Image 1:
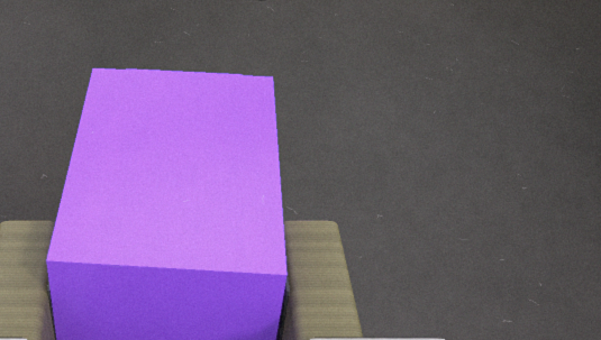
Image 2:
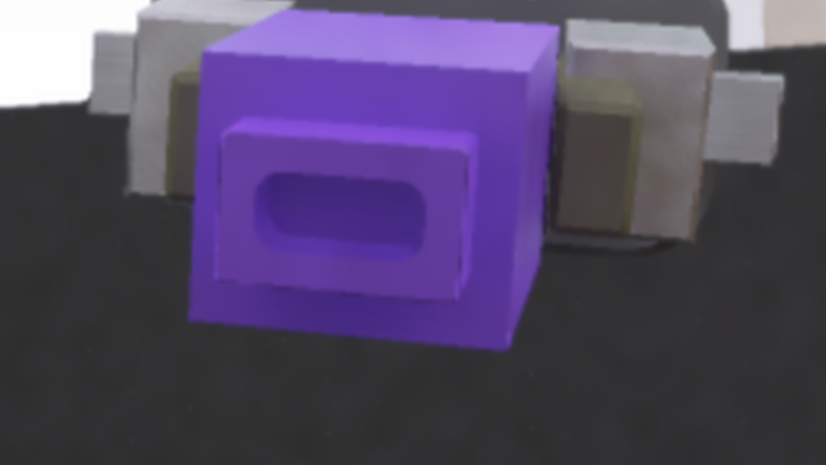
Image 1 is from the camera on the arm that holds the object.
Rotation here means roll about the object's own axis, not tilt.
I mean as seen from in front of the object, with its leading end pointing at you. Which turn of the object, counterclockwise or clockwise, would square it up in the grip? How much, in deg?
Clockwise, 1°

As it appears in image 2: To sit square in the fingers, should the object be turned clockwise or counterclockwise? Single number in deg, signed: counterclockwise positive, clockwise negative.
-1
